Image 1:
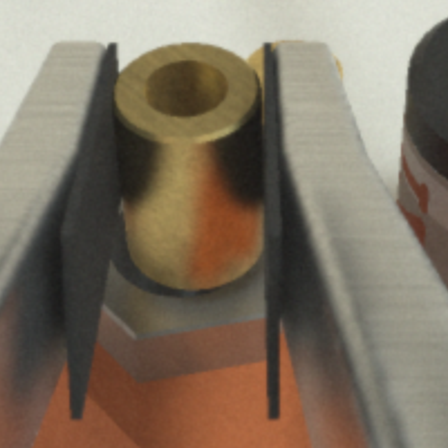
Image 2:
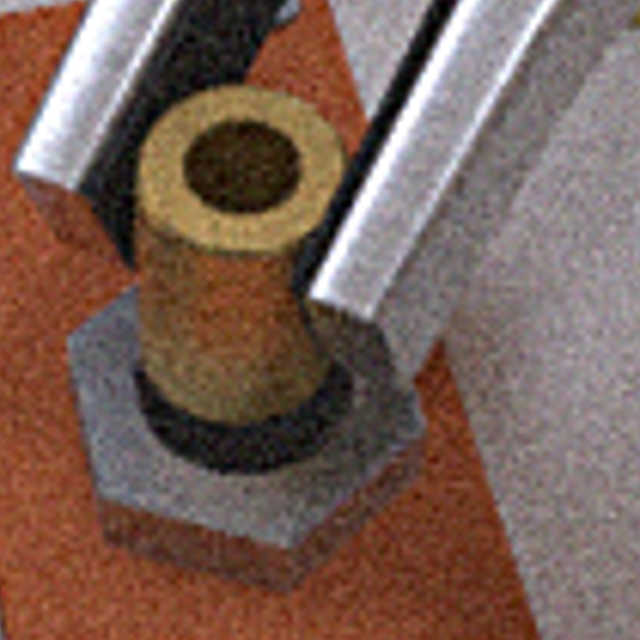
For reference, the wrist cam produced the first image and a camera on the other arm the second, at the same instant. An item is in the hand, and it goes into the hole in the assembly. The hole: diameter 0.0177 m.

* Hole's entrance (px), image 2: (244, 379)
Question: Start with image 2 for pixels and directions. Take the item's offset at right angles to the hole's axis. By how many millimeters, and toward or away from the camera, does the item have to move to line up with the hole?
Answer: 2.4 mm toward the camera.
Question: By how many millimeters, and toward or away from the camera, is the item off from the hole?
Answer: 2.4 mm away from the camera.
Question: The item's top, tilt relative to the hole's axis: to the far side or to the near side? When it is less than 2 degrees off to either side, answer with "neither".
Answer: neither
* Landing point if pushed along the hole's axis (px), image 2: (236, 352)
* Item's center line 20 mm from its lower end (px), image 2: (241, 189)
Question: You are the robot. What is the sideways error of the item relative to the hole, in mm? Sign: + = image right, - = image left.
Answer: -0.6 mm
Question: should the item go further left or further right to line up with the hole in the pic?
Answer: further right
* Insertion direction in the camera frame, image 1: [0.01, 0.78, 0.62]
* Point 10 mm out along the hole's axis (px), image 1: (179, 178)
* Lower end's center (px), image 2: (236, 335)
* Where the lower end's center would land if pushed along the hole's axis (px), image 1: (197, 251)
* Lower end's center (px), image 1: (196, 236)
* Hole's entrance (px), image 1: (182, 239)
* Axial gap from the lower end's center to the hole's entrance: 2.5 mm
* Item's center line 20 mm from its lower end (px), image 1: (187, 108)
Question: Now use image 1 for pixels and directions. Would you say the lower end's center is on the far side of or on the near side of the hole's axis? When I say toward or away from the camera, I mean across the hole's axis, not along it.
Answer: Near side
